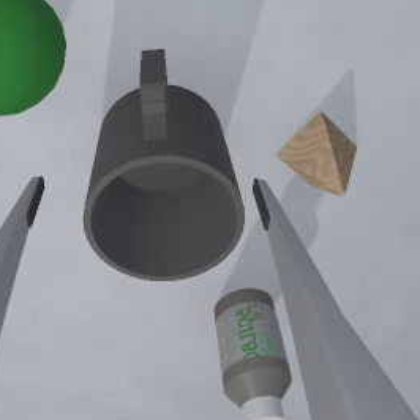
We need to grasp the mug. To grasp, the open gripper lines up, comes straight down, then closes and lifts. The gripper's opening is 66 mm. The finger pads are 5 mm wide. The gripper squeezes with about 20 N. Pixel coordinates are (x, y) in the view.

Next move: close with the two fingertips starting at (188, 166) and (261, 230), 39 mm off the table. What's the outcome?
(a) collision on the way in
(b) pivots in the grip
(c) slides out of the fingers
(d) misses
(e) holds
e
